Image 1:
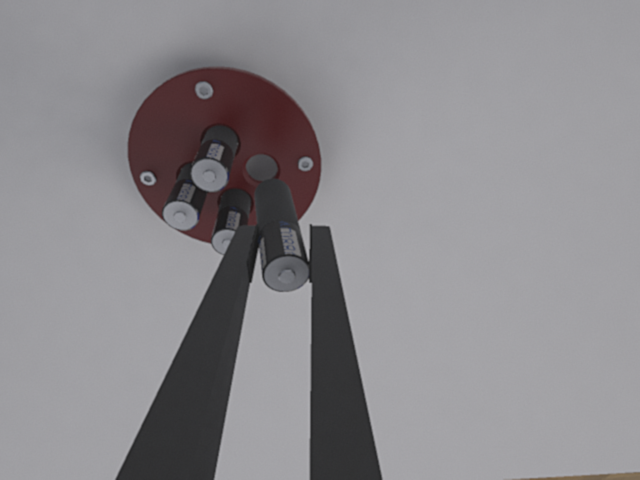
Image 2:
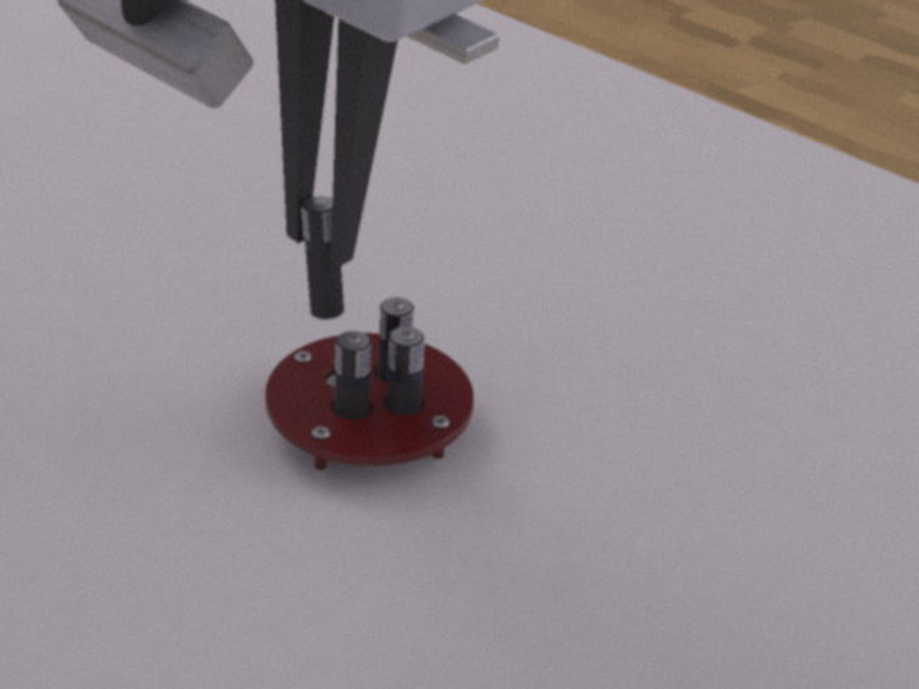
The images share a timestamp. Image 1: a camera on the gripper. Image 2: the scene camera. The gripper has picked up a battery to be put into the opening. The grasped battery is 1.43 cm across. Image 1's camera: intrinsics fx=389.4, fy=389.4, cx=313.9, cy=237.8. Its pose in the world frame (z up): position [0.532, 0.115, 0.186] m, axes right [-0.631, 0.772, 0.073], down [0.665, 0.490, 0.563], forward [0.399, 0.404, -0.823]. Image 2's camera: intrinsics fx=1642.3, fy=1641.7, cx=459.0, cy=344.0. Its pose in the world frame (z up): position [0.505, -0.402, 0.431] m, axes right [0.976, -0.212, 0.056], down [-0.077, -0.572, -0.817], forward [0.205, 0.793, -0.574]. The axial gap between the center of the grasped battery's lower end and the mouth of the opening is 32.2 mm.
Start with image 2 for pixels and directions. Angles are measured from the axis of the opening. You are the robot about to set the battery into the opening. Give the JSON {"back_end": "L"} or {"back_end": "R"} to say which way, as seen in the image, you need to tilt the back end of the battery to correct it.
{"back_end": "R"}
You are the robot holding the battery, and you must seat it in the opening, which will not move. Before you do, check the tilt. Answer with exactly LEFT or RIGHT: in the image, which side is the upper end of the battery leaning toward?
LEFT
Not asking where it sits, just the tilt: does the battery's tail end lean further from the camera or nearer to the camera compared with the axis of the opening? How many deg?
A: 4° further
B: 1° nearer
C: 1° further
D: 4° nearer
A
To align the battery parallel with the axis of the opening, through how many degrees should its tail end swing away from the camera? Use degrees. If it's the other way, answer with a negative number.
-4
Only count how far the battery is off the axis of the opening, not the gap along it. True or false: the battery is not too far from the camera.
False
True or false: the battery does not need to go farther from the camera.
True
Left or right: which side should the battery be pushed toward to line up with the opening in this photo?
right
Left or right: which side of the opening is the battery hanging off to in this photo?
left
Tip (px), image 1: (272, 194)
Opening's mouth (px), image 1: (261, 170)
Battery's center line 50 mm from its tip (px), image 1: (286, 274)
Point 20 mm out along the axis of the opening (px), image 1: (259, 190)
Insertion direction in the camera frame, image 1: [-0.07, -0.56, 0.82]
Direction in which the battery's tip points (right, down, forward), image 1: [-0.17, -0.55, 0.82]
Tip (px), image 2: (327, 311)
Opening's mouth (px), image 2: (343, 375)
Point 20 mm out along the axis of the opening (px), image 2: (344, 337)
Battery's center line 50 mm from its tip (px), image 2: (319, 203)
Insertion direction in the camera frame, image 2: [-0.06, 0.82, 0.57]
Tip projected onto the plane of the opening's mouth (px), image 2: (326, 374)
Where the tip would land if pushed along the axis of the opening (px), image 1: (273, 161)
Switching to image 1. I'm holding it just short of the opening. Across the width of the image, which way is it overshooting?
To the right.
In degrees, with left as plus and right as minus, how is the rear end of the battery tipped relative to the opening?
-5°
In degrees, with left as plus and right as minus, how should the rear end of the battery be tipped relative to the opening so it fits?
+5°
